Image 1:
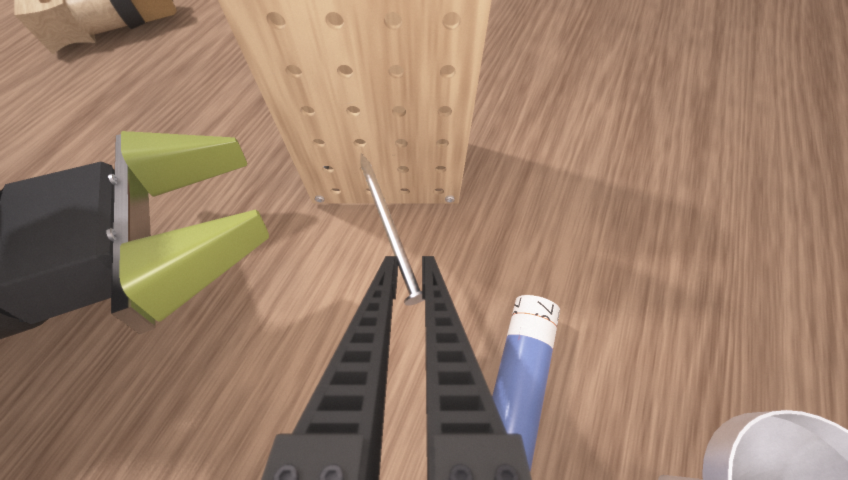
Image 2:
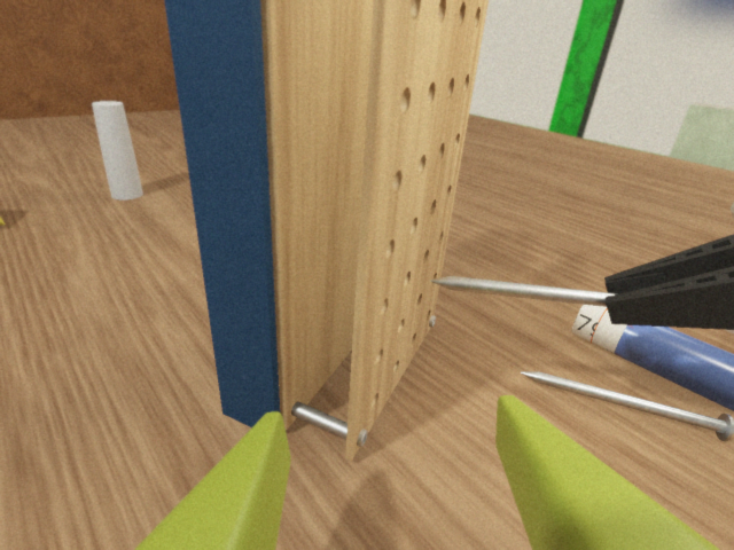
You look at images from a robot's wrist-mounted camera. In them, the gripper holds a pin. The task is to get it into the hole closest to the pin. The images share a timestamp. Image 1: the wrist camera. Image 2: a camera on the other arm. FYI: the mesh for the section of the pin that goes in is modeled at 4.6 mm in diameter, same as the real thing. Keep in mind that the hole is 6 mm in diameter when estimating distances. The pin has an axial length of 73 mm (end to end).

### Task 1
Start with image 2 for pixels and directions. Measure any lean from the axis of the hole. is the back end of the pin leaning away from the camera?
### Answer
yes
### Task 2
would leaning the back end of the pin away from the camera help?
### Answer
no
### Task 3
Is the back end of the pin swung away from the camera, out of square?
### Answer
Yes
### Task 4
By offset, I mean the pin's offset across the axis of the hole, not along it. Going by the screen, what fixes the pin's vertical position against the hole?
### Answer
Bring it lower
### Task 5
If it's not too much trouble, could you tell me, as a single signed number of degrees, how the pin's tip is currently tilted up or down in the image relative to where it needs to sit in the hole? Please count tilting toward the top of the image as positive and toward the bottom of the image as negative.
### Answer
-10°
